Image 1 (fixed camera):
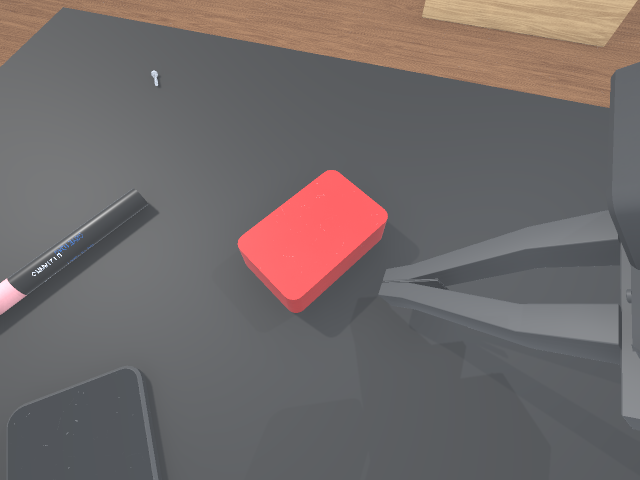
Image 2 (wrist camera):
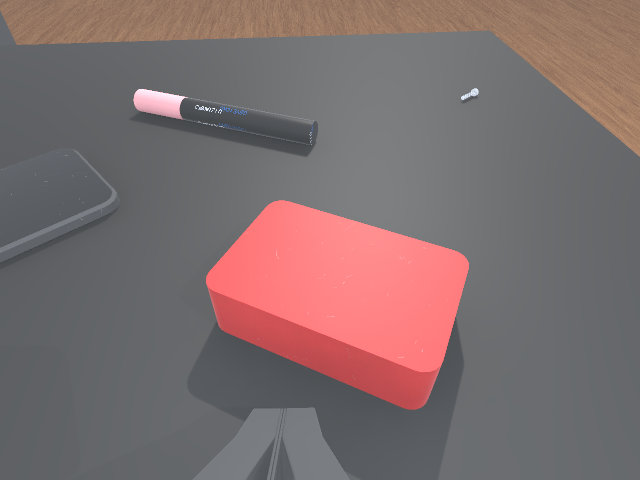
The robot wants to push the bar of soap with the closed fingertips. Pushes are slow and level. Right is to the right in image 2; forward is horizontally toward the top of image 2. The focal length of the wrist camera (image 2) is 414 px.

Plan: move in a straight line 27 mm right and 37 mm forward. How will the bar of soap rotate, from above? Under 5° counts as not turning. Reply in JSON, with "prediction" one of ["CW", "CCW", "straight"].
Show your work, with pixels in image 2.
The push goes from (284, 433) to (362, 329).
In image 2, it goes mostly up.
The center of mass is at (338, 291). Projected to the push's height, it's at (339, 283).
The push's line passes right of the center of mass.
Pushing up, right of the center of mass, turns it counterclockwise.
Answer: {"prediction": "CCW"}

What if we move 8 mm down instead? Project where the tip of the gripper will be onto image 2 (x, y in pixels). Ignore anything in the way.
(285, 443)

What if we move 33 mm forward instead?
(289, 340)
